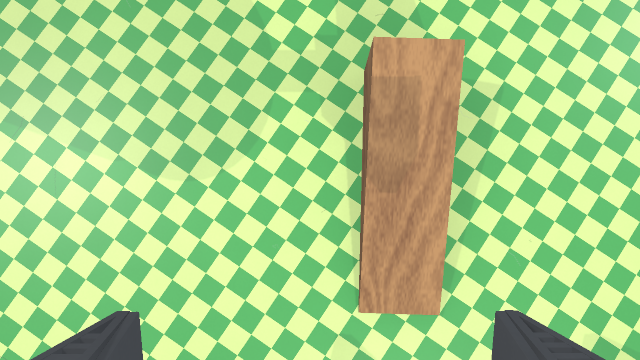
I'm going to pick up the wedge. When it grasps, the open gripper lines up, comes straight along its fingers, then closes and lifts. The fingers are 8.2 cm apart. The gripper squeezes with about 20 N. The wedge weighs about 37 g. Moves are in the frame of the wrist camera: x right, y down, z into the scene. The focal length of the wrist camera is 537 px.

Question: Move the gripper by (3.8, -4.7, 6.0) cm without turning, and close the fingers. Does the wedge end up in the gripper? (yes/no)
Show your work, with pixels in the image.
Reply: Open fingertips: (309, 152) and (546, 152)
Their height above the table: 3.0 cm
Way in: clear.
Between the pads: nothing. They close 0.5 cm short of it.
Answer: no

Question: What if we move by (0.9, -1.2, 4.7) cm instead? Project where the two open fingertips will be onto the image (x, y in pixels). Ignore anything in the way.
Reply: (219, 259) and (475, 259)
